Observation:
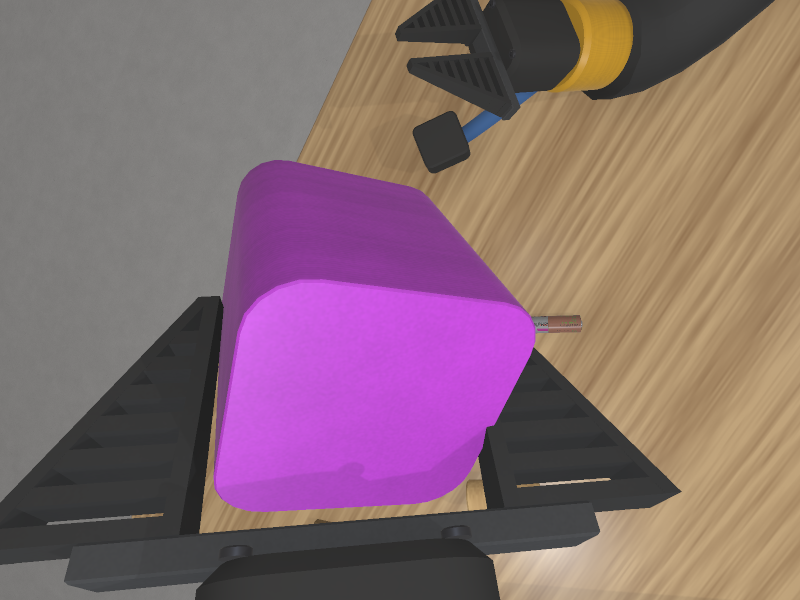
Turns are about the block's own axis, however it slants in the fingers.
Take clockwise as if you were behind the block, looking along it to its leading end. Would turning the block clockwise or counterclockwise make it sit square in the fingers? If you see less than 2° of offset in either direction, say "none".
Counterclockwise
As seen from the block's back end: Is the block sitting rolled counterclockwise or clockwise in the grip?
Clockwise
